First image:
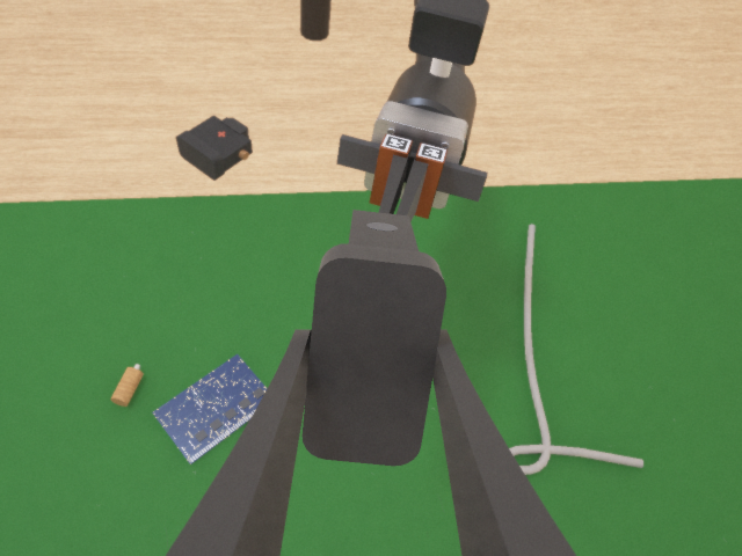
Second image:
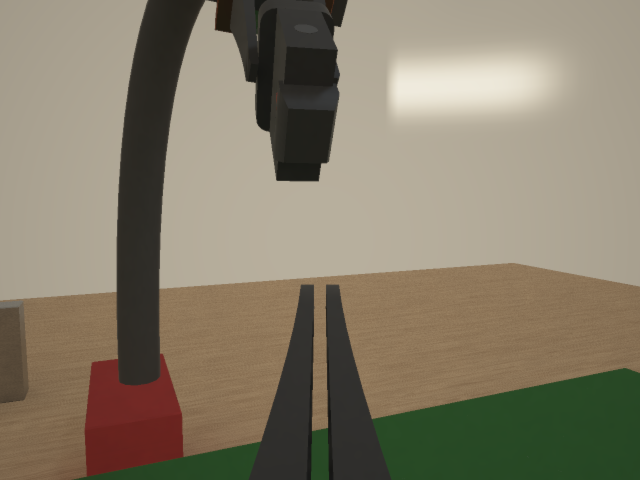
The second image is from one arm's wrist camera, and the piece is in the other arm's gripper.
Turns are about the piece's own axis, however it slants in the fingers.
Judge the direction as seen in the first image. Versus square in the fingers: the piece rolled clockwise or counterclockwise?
clockwise
